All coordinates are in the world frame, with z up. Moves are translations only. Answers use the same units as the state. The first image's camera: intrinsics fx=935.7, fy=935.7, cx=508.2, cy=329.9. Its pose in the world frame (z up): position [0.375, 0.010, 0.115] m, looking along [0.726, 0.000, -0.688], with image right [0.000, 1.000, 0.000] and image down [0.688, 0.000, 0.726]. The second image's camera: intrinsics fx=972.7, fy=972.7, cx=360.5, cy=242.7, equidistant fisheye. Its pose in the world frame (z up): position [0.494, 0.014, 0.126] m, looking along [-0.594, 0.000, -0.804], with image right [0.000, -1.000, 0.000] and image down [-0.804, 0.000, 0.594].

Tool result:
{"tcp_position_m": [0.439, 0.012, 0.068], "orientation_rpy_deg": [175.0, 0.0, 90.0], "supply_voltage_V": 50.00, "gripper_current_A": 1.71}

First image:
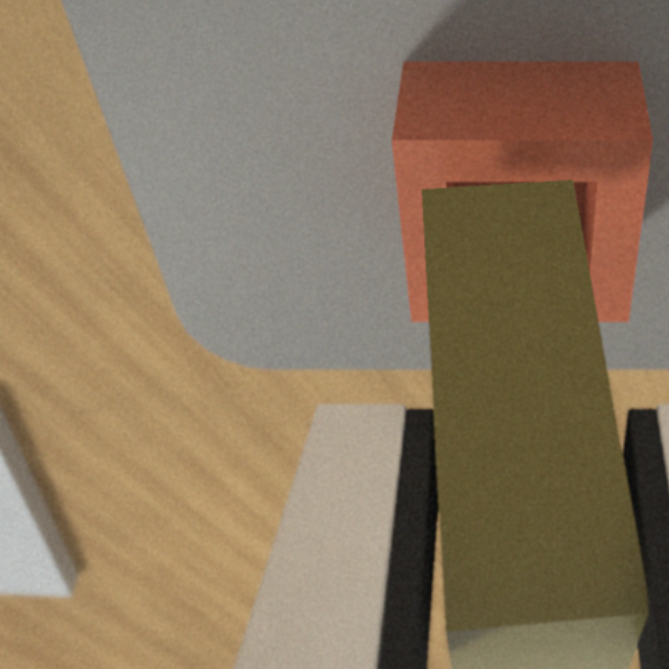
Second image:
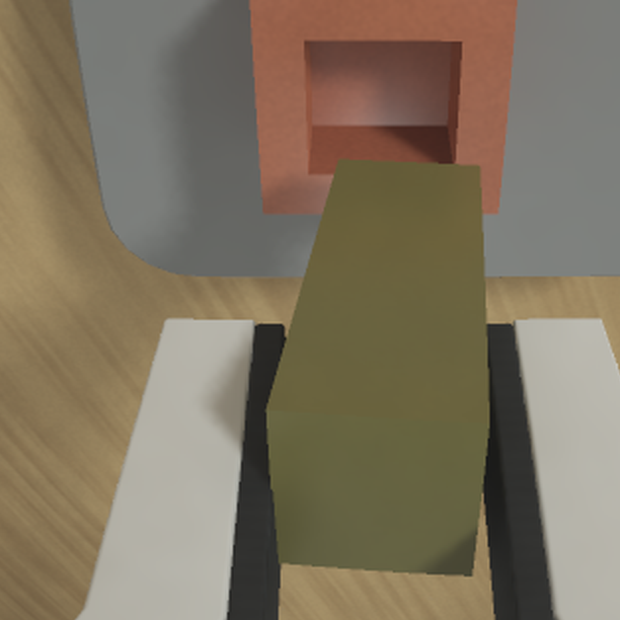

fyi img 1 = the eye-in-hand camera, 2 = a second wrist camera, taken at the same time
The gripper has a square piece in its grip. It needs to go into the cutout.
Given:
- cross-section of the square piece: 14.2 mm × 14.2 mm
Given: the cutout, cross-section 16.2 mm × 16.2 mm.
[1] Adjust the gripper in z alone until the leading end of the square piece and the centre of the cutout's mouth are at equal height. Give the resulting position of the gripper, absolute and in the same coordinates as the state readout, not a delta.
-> [0.439, 0.012, 0.059]
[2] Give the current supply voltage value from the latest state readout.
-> 50.00 V
